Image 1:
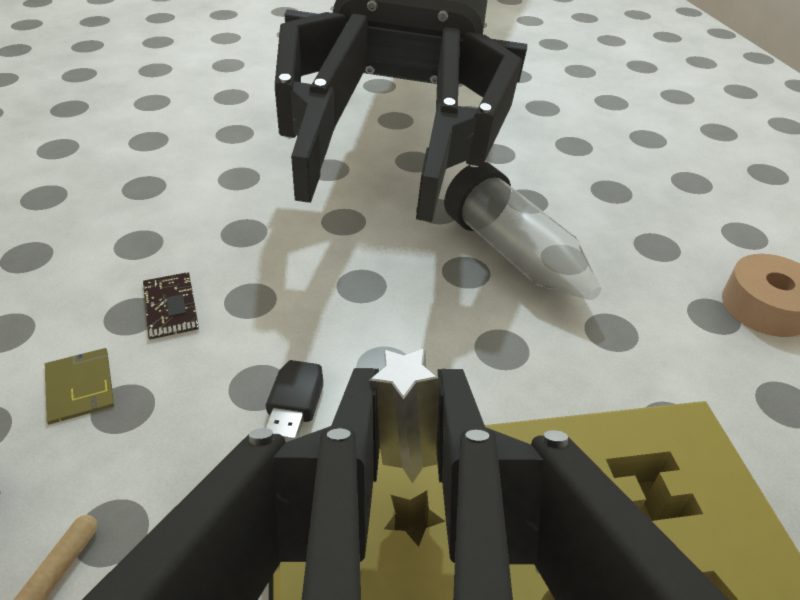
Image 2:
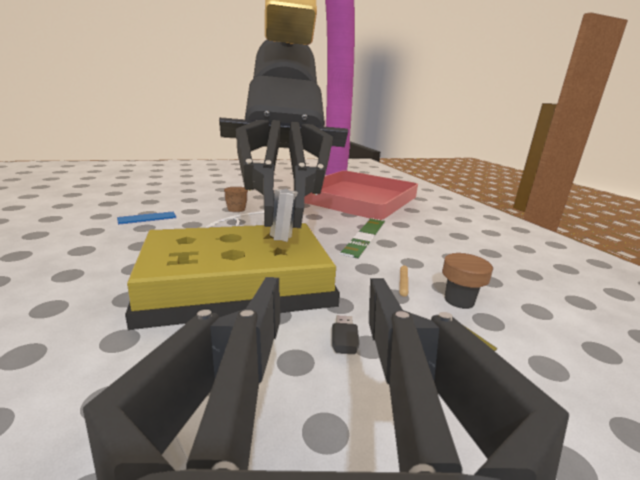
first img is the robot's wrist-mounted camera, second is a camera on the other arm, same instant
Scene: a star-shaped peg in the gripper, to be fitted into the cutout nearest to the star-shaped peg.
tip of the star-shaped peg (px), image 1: (412, 456)
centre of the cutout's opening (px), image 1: (413, 515)
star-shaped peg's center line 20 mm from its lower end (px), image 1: (408, 413)
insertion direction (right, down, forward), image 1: [-0.03, 0.73, 0.68]
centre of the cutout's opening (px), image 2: (279, 251)
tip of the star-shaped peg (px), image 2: (280, 237)
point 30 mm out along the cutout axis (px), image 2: (279, 217)
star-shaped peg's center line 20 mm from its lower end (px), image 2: (283, 213)
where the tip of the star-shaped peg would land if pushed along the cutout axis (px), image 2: (280, 256)
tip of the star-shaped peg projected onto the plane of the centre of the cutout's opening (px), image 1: (410, 487)

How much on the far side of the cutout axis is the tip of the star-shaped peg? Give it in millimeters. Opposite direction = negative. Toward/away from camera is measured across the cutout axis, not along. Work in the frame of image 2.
-9

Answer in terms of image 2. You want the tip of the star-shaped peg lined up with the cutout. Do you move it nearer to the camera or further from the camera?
further

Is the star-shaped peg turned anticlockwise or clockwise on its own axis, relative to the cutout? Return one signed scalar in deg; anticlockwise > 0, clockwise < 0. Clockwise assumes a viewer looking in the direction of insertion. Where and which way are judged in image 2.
-10

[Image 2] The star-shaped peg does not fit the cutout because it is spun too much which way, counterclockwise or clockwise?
clockwise

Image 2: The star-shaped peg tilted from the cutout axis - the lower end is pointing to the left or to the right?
left

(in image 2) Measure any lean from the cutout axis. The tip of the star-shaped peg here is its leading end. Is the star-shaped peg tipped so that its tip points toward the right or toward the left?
Its tip points toward the left.

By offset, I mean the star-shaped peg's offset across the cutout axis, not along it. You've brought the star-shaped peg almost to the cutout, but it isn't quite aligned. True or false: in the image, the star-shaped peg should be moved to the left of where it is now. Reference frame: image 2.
True

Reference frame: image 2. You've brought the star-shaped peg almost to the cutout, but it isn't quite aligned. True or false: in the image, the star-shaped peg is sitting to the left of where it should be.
False

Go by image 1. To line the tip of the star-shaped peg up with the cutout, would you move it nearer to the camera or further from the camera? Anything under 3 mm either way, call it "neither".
nearer

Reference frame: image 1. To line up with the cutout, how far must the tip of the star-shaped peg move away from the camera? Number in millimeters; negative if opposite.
-9
